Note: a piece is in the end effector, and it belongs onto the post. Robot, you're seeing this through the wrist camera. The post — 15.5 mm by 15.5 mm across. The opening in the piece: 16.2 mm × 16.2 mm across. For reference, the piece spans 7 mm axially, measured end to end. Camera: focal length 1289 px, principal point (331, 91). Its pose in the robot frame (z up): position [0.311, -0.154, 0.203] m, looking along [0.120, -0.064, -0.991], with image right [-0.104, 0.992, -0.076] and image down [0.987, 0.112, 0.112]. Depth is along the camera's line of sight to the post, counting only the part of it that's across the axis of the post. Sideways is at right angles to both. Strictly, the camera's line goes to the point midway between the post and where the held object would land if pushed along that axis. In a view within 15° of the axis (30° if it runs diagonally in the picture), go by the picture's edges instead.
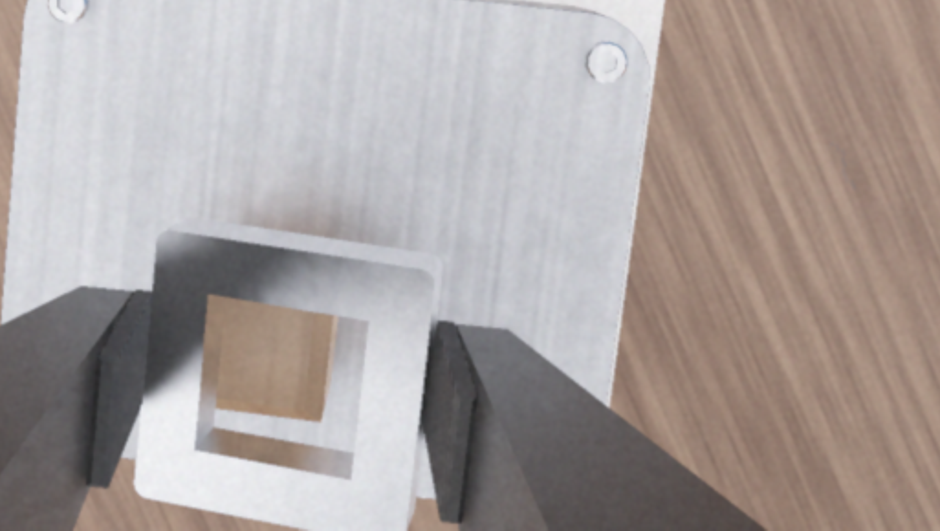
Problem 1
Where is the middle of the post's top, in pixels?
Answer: (256, 352)
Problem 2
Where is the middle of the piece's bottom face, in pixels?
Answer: (295, 365)
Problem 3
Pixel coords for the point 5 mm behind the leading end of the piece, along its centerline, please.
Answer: (283, 381)
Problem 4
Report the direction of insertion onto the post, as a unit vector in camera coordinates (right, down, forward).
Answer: [0.08, -0.11, 0.99]
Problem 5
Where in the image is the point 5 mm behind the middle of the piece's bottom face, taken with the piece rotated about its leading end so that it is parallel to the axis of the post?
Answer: (290, 382)
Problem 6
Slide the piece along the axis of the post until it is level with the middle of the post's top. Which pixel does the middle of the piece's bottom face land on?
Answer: (302, 345)
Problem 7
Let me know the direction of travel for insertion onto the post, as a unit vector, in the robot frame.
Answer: [0.00, 0.00, -1.00]
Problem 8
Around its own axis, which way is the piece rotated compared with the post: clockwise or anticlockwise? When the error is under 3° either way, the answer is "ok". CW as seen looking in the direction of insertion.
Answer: ok
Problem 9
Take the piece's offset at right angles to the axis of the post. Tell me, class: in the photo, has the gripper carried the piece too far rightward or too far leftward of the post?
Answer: It has carried it too far rightward.
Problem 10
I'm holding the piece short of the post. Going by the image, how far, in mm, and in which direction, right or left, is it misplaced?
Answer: 4.4 mm, right
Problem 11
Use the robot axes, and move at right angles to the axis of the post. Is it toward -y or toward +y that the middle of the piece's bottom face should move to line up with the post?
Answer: -y
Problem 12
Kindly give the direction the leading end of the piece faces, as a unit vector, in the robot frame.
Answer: [0.00, 0.13, -0.99]
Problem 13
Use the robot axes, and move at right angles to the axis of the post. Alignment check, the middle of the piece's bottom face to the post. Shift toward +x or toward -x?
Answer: +x
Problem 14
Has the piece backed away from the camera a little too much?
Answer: No
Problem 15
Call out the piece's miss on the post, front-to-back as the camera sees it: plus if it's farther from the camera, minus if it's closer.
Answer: -2.6 mm
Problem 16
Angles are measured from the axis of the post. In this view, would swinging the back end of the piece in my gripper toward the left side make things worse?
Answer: Yes
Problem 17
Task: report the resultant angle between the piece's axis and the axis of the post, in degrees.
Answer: 7.6
